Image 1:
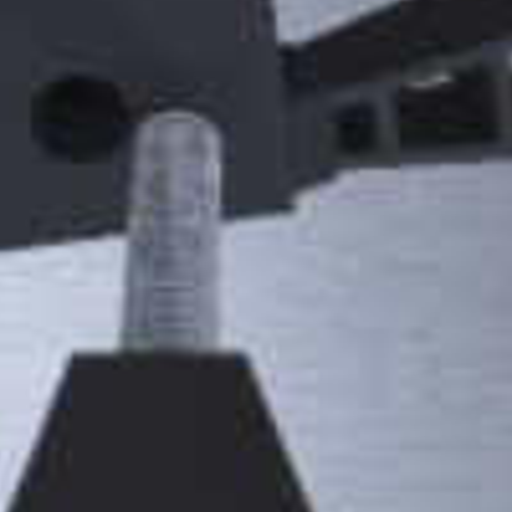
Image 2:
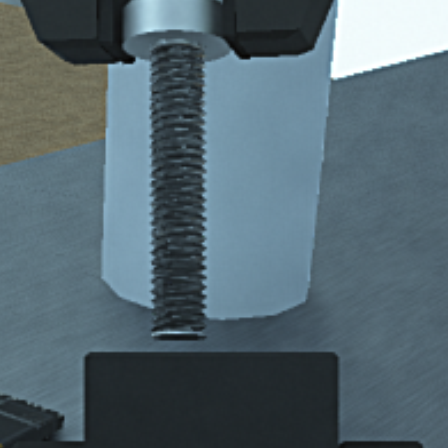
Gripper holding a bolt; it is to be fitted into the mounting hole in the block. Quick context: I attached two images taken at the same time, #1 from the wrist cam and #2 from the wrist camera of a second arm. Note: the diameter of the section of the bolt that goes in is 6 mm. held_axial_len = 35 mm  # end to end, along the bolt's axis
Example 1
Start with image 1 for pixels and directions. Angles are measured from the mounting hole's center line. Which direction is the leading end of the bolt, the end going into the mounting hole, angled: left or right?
right
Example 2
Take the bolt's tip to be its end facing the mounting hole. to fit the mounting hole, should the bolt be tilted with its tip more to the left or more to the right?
left
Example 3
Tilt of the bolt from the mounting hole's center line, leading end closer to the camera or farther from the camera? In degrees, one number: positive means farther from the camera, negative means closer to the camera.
-1
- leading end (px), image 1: [177, 145]
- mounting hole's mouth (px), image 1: [80, 120]
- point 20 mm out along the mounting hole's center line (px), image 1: [63, 352]
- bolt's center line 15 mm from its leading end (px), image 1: [169, 320]
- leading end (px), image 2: [179, 338]
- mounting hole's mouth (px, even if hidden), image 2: [199, 359]
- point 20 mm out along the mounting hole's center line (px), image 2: [198, 176]
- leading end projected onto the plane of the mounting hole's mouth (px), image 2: [179, 356]
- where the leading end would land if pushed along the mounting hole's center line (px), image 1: [177, 126]
